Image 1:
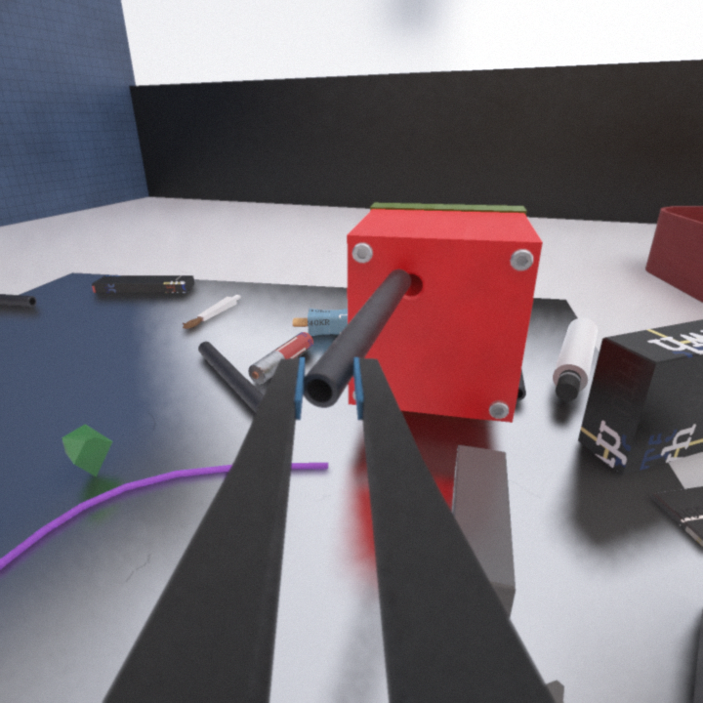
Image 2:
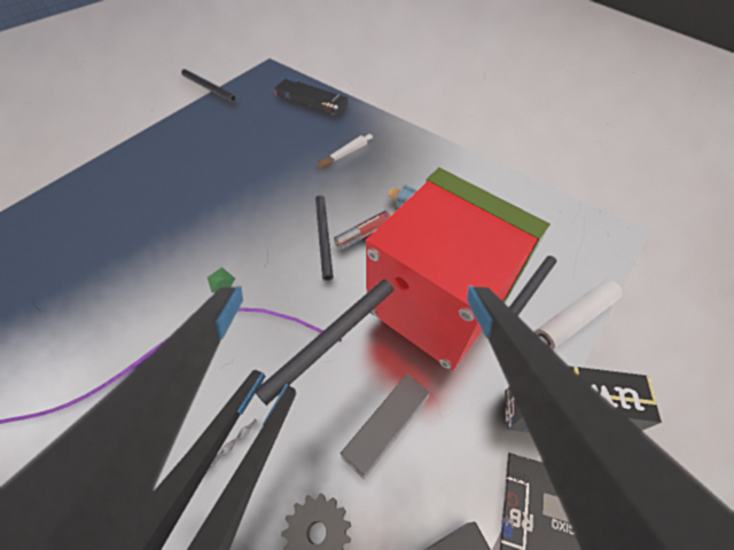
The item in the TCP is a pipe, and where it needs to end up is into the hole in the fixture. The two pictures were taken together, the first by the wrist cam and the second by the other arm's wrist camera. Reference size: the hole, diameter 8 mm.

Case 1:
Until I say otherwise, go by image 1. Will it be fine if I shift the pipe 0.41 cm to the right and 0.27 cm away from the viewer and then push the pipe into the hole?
Not yet. Tilt the pipe's back end 5 degrees to the right, pivoting on its tip. Then make that move, and push it straight in.
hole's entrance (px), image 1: (410, 286)
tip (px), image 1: (399, 280)
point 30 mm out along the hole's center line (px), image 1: (400, 319)
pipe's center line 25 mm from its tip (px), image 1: (380, 306)
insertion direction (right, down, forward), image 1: [0.22, -0.42, 0.88]
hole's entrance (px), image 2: (401, 284)
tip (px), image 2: (387, 285)
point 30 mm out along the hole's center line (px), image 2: (361, 328)
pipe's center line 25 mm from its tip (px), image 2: (349, 319)
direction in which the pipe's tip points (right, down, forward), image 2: [0.70, -0.59, 0.41]
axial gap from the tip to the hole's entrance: 0.68 cm
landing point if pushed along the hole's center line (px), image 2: (396, 276)
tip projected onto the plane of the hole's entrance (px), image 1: (401, 274)

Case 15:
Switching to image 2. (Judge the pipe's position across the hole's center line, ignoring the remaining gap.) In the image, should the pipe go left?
No

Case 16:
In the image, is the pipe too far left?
Yes
